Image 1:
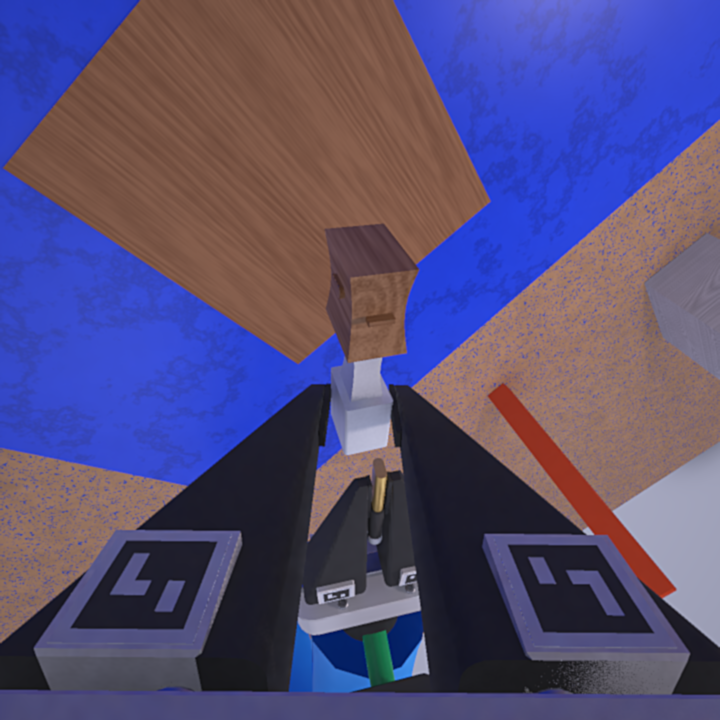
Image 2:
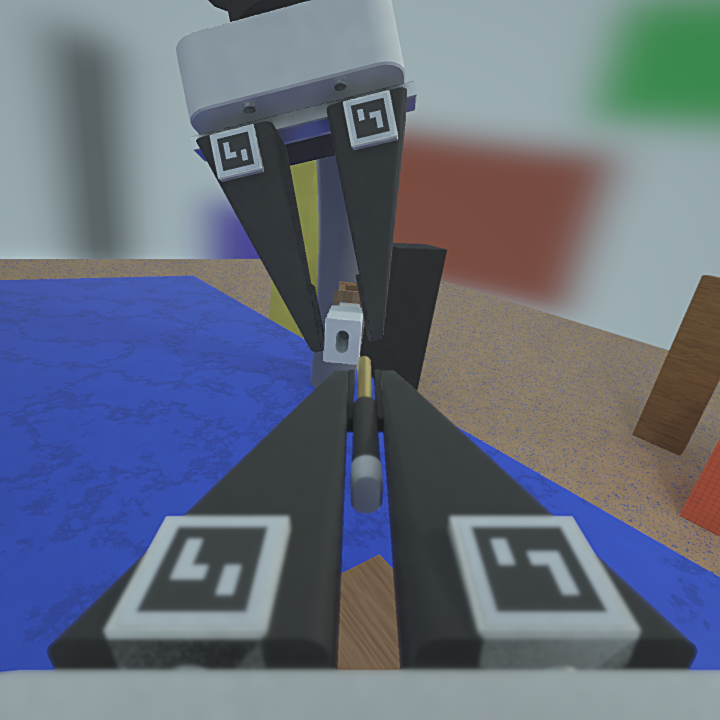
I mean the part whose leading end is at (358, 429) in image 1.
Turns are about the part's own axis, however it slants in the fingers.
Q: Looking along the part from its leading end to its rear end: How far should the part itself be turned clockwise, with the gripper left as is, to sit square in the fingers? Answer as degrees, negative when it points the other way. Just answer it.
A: -17
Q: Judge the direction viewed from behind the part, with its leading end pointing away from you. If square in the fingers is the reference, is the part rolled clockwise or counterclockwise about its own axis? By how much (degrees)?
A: Counterclockwise, 17 degrees
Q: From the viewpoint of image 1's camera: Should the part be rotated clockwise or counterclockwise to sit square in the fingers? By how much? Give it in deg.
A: Clockwise, 17 degrees
